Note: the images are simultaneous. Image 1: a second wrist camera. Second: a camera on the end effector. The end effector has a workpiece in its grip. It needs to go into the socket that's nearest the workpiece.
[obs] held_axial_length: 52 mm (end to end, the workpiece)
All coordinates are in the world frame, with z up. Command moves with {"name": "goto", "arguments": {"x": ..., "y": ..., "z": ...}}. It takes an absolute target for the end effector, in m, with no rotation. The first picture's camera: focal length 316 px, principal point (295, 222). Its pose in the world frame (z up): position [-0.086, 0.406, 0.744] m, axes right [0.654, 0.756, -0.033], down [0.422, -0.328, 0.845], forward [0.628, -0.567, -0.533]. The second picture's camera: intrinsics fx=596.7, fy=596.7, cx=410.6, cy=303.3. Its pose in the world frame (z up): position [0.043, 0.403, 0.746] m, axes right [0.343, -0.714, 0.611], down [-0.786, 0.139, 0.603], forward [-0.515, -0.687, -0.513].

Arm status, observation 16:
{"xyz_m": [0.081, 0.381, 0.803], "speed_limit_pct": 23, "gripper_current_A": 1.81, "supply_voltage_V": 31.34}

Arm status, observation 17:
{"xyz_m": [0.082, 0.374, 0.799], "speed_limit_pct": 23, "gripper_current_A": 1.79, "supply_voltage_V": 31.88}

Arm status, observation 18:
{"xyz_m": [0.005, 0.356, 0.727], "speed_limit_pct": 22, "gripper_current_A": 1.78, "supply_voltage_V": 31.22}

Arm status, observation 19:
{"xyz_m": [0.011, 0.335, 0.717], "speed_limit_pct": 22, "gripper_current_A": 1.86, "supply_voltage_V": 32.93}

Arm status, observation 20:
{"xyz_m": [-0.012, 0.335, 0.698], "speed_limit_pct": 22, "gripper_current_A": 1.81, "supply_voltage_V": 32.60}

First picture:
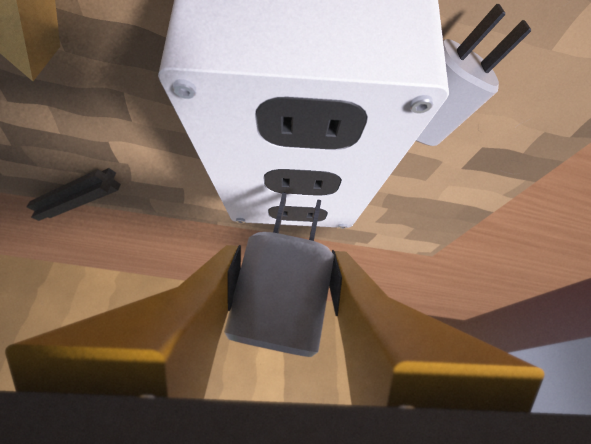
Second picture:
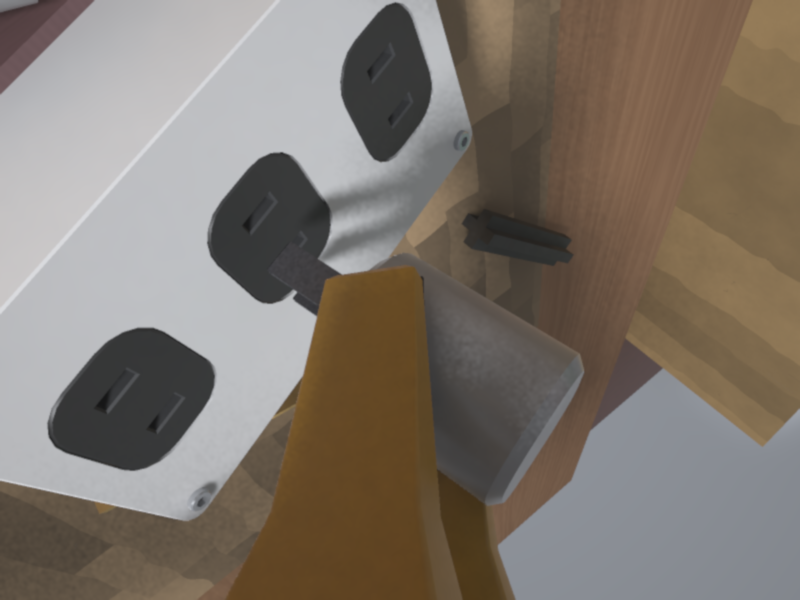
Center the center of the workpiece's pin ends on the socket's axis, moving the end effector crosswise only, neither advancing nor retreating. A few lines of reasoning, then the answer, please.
Now at [-0.012, 0.335, 0.698]
Move by [0.004, -0.003, -0.001]
x: -0.012 + 0.004 = -0.008
y: 0.335 - 0.003 = 0.332
z: 0.698 - 0.001 = 0.697
Answer: {"name": "goto", "arguments": {"x": -0.008, "y": 0.332, "z": 0.697}}
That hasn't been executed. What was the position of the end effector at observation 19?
[0.011, 0.335, 0.717]
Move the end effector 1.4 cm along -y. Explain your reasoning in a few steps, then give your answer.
Now at [-0.012, 0.335, 0.698]
Move by [0.000, -0.014, 0.000]
x: -0.012 + 0.000 = -0.012
y: 0.335 - 0.014 = 0.321
z: 0.698 + 0.000 = 0.698
Answer: {"name": "goto", "arguments": {"x": -0.012, "y": 0.321, "z": 0.698}}
